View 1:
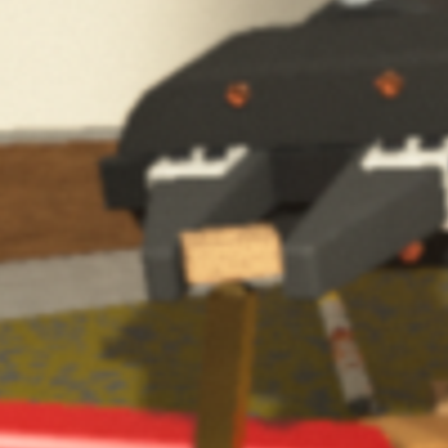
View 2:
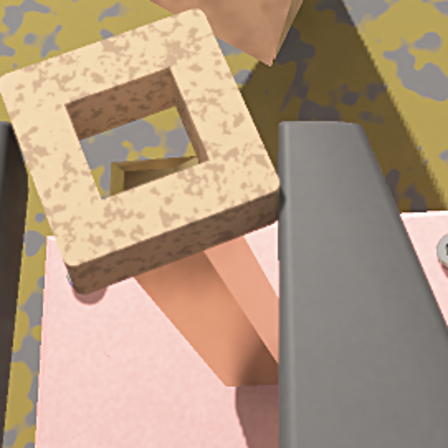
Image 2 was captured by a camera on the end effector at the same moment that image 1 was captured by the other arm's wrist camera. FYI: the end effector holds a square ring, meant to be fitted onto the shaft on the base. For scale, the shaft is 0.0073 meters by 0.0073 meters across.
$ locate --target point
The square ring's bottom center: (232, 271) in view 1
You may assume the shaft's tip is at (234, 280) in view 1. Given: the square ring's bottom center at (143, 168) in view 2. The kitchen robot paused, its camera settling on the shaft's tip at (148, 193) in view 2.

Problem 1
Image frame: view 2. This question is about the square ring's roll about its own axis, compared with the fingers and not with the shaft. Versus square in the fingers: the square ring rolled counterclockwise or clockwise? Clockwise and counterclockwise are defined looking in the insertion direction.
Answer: Counterclockwise

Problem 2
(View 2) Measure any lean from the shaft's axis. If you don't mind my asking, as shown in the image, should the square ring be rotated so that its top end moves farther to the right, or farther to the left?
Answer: Its top end should move 10° farther to the left.

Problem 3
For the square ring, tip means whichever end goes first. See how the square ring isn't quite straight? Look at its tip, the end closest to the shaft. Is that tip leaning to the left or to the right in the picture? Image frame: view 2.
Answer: Left

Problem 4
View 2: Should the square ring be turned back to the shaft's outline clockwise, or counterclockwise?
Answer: clockwise

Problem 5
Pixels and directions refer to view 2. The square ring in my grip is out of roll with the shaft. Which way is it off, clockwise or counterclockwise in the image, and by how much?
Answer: Counterclockwise, by 22°.

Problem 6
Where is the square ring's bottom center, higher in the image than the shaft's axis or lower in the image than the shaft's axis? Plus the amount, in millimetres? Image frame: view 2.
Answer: 1 mm higher

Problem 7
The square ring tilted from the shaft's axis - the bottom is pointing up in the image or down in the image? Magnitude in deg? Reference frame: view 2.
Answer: 2° down

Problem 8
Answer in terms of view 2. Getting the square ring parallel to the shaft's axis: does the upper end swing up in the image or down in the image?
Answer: Down

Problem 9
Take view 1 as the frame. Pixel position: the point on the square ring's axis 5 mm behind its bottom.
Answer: (229, 243)

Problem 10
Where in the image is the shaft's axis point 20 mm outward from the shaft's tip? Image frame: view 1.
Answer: (243, 171)

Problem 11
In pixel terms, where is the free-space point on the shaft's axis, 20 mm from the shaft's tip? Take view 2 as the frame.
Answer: (70, 80)

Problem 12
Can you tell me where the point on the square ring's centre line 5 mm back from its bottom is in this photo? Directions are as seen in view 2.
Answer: (138, 139)

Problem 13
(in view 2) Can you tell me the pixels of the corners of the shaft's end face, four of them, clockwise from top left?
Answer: (123, 171), (174, 167), (173, 216), (122, 220)

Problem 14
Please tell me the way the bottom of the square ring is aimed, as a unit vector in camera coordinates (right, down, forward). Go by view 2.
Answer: [0.00, 0.39, 0.92]

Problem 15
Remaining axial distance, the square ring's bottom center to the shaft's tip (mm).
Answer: 2 mm

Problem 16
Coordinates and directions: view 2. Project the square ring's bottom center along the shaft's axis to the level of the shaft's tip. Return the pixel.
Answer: (150, 178)

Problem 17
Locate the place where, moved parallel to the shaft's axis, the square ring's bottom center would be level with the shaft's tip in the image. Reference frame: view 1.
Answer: (231, 281)
